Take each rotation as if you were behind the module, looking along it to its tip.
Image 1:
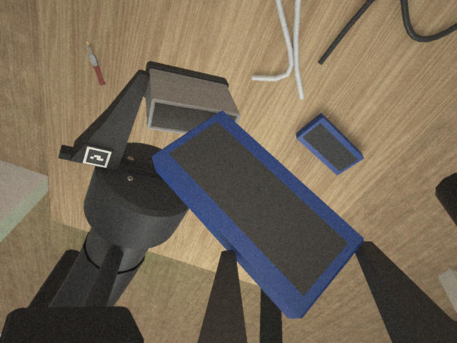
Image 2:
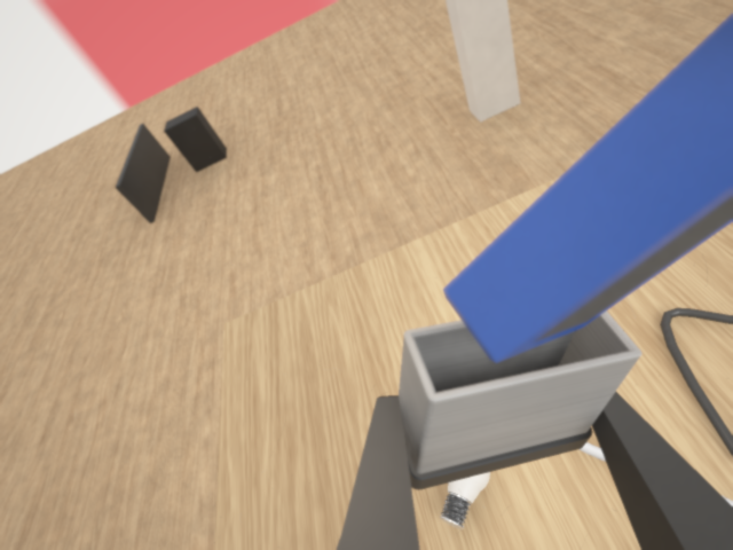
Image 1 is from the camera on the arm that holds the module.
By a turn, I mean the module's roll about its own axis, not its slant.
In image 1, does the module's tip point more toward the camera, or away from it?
Away
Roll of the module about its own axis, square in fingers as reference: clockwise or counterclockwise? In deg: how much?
4° clockwise
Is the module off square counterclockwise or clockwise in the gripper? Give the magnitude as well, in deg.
4° clockwise
